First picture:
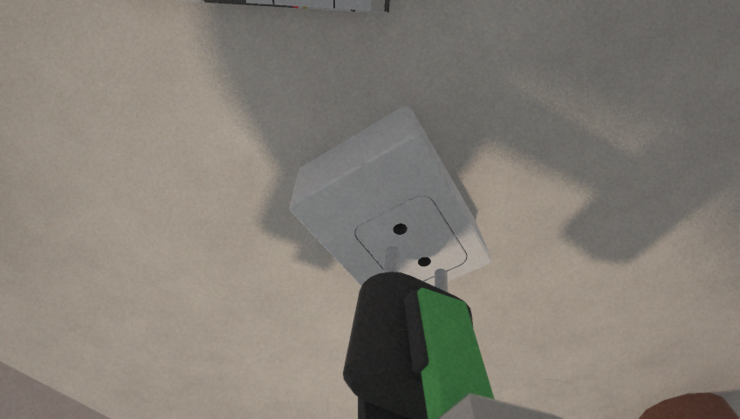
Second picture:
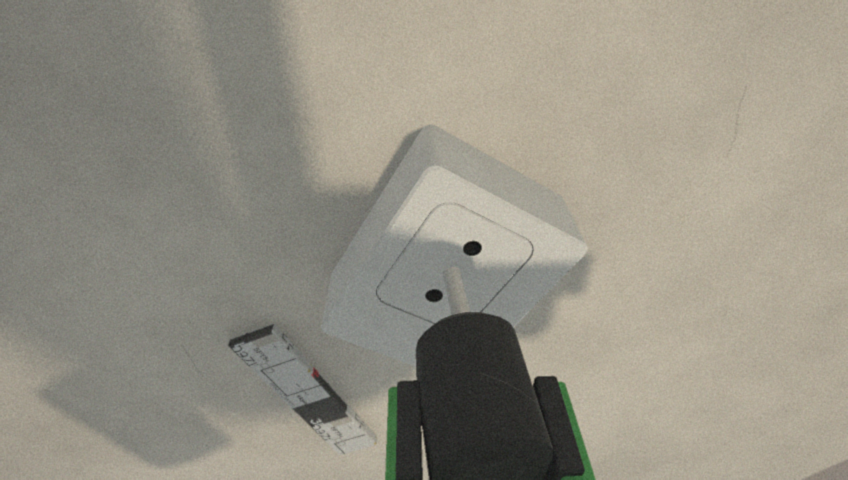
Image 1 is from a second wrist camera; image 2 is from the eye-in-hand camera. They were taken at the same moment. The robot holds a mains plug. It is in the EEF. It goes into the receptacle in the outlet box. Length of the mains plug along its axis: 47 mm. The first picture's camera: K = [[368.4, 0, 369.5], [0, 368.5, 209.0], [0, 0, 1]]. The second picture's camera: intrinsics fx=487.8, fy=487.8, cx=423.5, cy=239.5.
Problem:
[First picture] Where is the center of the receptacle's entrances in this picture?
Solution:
(412, 246)
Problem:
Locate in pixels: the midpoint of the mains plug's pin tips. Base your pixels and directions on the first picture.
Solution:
(417, 260)
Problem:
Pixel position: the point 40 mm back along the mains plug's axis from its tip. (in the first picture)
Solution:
(412, 371)
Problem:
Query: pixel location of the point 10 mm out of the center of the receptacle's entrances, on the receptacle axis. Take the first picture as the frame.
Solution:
(416, 265)
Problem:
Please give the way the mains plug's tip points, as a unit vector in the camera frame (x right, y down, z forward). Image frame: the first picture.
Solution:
[0.13, -0.60, 0.78]
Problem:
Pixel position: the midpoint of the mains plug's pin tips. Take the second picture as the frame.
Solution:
(450, 296)
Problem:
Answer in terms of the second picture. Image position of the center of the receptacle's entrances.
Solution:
(452, 272)
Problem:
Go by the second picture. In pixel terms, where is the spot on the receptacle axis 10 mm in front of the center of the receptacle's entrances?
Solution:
(455, 298)
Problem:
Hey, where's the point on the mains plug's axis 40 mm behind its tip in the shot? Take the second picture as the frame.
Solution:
(483, 454)
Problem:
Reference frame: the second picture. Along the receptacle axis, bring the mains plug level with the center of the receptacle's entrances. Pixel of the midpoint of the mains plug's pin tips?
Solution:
(447, 273)
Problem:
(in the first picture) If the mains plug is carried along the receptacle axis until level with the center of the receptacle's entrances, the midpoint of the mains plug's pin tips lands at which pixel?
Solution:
(414, 243)
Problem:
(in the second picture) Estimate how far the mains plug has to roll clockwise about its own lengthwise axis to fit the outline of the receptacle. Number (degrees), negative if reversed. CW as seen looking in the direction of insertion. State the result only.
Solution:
32
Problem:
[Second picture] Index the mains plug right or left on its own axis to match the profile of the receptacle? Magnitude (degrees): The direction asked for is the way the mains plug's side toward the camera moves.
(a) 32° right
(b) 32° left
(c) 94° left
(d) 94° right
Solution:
a
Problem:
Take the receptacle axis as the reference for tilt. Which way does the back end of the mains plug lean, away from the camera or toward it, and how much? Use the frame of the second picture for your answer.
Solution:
Away from the camera, 8 degrees.
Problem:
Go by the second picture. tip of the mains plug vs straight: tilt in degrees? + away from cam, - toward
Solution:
-8°
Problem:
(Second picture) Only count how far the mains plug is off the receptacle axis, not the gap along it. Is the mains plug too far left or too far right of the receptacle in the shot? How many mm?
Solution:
Left, 1.4 mm
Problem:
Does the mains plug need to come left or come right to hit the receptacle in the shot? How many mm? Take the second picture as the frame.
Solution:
Right, 1.4 mm
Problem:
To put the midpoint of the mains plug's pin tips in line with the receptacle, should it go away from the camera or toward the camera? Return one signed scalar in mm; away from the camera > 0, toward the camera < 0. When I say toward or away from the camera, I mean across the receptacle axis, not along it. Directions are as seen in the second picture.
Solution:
-0.1
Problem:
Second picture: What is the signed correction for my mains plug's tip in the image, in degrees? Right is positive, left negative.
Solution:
5°
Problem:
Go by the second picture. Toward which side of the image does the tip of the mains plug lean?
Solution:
Left
